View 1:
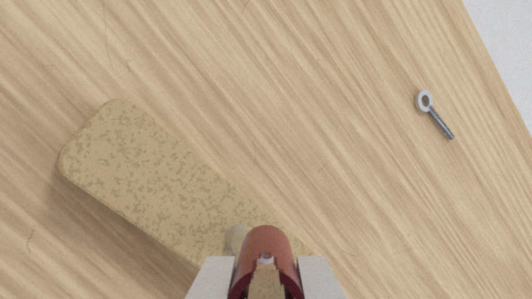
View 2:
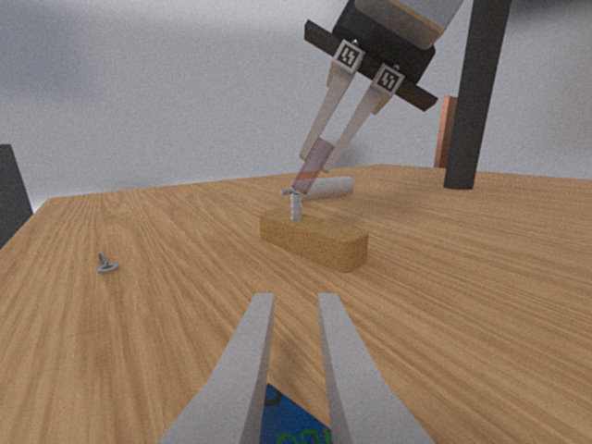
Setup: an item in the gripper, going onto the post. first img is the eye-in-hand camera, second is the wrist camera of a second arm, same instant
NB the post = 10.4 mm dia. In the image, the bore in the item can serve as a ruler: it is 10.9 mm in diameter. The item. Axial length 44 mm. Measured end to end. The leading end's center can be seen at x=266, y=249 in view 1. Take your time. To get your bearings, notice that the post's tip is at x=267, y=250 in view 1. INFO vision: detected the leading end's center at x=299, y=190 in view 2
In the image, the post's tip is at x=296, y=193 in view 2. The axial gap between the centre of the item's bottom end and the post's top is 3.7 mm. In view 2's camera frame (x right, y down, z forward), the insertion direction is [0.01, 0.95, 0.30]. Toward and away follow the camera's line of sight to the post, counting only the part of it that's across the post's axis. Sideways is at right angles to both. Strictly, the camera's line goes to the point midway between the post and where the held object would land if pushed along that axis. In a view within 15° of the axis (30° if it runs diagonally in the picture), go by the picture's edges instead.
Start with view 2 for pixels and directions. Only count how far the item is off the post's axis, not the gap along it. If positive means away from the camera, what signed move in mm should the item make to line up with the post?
+2 mm
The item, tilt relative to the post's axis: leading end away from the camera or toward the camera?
away
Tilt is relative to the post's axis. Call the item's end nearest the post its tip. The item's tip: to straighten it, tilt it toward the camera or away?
Toward, by 2.4°.
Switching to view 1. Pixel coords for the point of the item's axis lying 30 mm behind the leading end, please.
x=266, y=282
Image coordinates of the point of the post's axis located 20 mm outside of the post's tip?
x=305, y=265
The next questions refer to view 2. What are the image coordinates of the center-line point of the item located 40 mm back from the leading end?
x=324, y=145
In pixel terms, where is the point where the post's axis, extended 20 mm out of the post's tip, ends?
x=295, y=169
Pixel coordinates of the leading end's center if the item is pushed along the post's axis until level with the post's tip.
x=299, y=194
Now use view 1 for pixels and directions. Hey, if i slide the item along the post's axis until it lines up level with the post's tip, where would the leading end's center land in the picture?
x=260, y=246
